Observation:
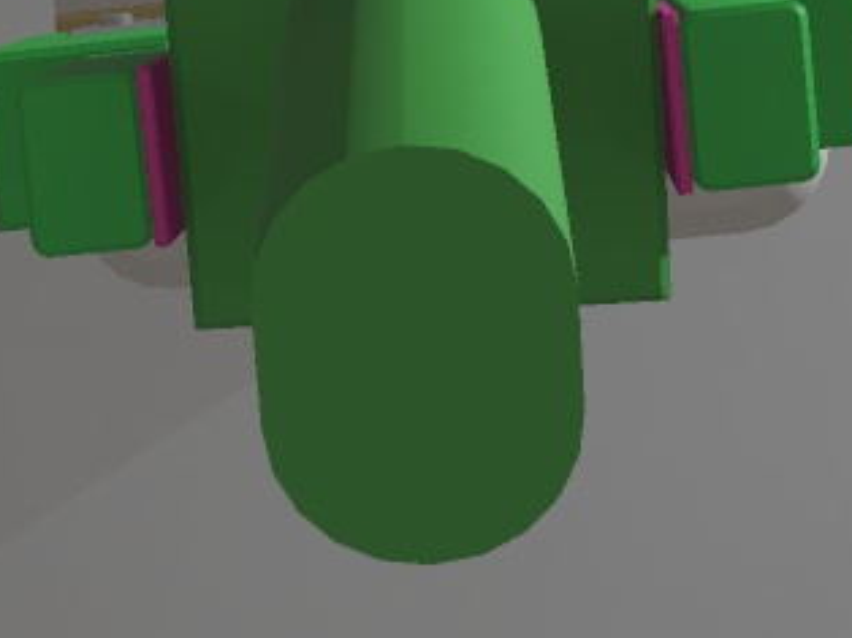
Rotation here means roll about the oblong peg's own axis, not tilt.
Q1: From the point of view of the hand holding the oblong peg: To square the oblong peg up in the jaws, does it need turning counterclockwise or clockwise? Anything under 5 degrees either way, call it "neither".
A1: neither
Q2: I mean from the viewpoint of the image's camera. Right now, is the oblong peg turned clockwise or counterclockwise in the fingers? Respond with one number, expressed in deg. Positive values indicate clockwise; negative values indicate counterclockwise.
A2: 2.2
